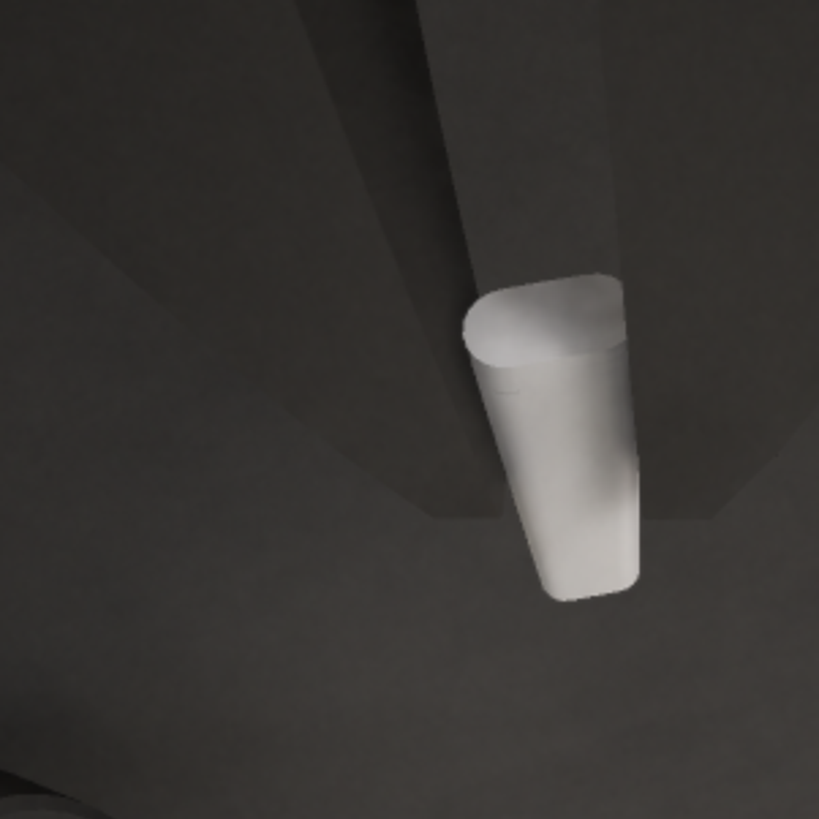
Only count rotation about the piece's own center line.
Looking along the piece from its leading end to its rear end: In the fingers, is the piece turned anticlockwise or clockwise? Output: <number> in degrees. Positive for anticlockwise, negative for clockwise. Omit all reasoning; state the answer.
-12.0
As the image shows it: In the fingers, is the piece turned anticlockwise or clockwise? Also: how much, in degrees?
anticlockwise, 12.0°
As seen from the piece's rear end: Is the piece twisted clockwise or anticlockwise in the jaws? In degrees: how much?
anticlockwise, 12.0°
